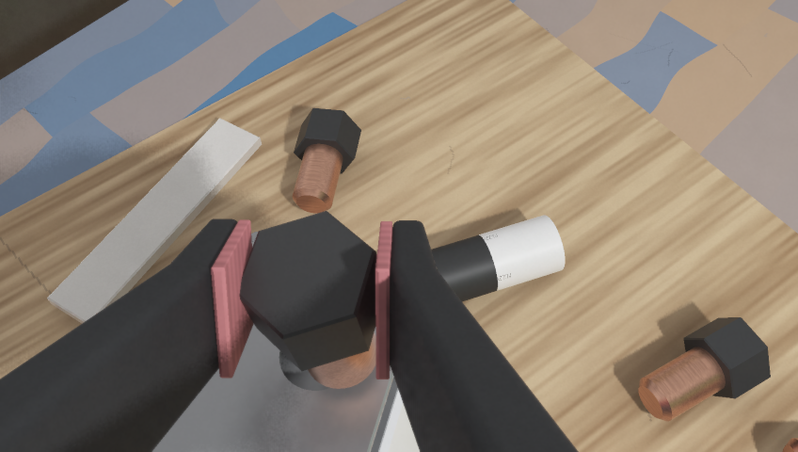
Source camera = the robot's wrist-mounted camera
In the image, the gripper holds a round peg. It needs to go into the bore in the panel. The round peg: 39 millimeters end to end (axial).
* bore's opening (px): (318,354)
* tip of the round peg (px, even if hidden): (343,356)
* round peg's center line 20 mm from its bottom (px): (325,317)
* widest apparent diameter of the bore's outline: 79 px
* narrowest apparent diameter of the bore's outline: 70 px
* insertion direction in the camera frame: [0.04, 0.56, 0.83]
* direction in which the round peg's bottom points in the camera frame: [0.11, 0.50, 0.86]
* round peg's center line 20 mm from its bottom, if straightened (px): (332,310)
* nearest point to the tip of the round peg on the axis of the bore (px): (317,350)
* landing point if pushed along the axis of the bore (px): (344,359)
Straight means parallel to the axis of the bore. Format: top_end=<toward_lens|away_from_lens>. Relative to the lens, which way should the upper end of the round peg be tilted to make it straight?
top_end=away_from_lens
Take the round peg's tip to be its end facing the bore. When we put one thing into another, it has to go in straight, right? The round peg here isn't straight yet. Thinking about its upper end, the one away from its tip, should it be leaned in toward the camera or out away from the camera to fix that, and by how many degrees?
Out away from the camera, 2 degrees.
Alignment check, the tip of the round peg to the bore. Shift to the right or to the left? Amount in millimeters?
5.0 mm left
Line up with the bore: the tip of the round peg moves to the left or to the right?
left
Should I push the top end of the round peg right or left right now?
Right
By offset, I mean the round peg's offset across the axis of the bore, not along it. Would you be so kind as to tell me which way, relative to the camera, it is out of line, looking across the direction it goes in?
Toward the camera
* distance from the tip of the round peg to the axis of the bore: 5.8 mm
